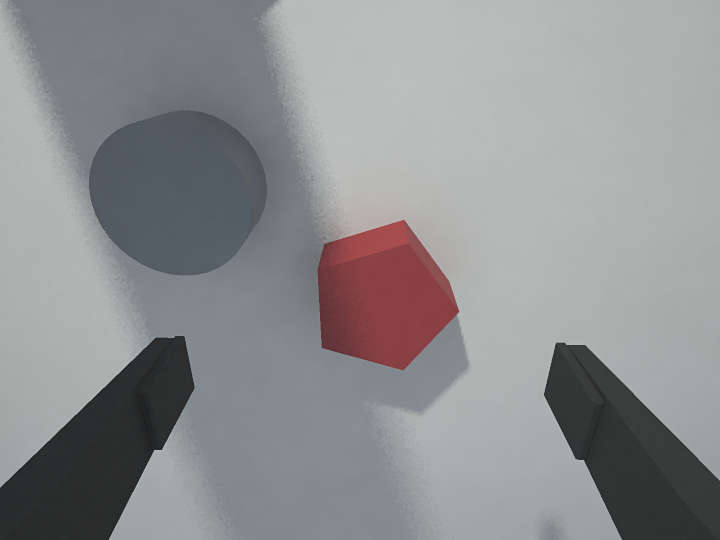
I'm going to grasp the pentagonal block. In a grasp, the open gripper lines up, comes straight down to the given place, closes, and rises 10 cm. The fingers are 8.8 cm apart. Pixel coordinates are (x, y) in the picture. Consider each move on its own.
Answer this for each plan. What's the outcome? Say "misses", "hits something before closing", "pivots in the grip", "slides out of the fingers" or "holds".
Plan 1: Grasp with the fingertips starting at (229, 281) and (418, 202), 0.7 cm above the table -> slides out of the fingers
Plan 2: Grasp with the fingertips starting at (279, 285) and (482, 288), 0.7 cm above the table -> holds
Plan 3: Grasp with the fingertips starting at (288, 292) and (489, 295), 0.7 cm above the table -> holds
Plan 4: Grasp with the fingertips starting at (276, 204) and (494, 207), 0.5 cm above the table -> hits something before closing
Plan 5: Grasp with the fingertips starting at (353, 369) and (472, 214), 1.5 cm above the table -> holds
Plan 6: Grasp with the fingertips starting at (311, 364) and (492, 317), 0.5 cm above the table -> slides out of the fingers
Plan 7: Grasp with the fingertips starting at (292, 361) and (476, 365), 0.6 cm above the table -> misses
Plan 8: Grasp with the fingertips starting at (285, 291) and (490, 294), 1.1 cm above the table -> holds
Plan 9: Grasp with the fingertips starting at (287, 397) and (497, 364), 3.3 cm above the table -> misses
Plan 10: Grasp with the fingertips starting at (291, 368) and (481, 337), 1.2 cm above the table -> slides out of the fingers
